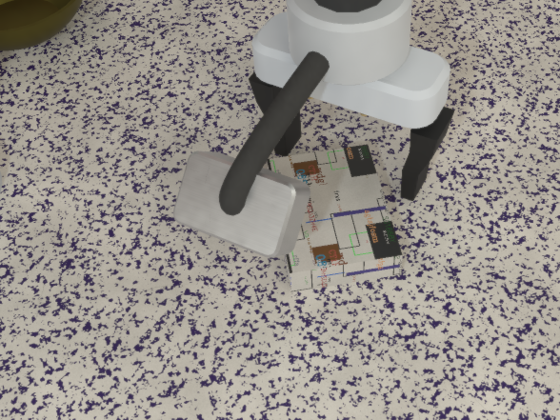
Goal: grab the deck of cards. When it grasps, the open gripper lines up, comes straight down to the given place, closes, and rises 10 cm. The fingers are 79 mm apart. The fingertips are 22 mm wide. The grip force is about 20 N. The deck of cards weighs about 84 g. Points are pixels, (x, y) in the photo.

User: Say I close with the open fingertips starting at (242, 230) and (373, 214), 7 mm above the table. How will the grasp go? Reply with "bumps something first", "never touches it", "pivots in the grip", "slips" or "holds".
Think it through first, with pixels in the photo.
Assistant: Way in: a finger hits the deck of cards at (381, 188).
Answer: bumps something first
